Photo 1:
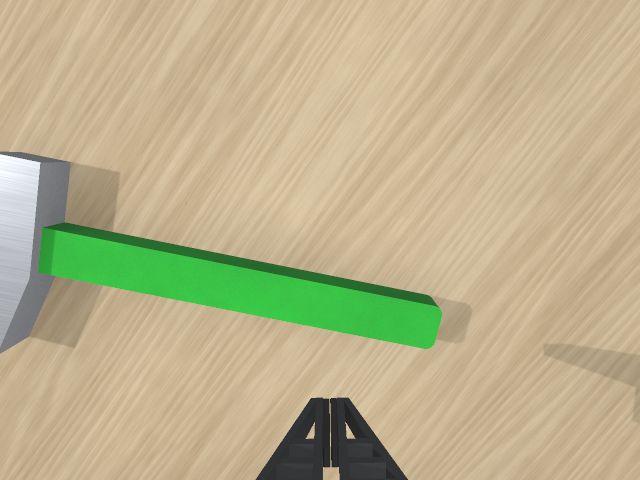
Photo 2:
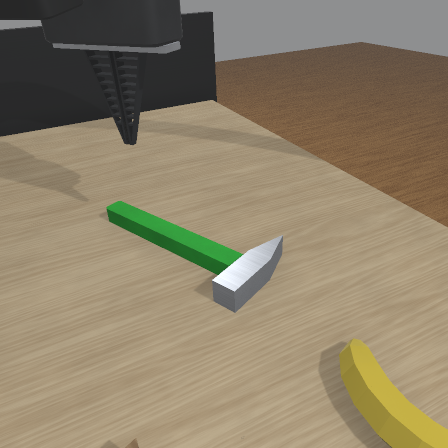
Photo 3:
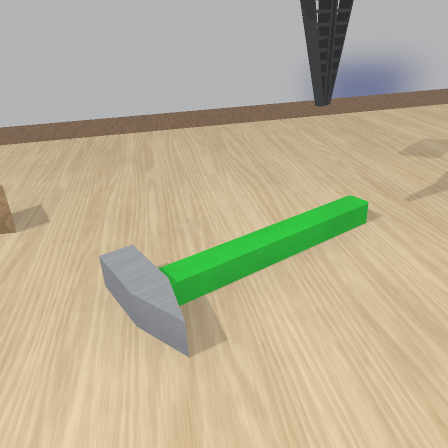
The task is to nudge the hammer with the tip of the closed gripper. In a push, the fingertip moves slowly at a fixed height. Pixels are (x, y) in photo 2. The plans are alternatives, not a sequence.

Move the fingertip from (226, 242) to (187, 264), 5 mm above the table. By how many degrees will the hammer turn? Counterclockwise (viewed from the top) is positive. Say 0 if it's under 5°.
30

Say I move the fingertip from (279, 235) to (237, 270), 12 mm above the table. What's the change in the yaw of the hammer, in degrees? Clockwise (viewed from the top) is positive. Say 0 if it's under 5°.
0

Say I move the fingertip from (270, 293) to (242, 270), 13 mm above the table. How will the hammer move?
It slides along with almost no turn.

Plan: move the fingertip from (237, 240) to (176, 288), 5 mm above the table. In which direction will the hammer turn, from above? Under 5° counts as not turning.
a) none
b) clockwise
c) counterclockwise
c

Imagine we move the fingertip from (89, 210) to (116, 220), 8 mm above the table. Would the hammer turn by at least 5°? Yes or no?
No
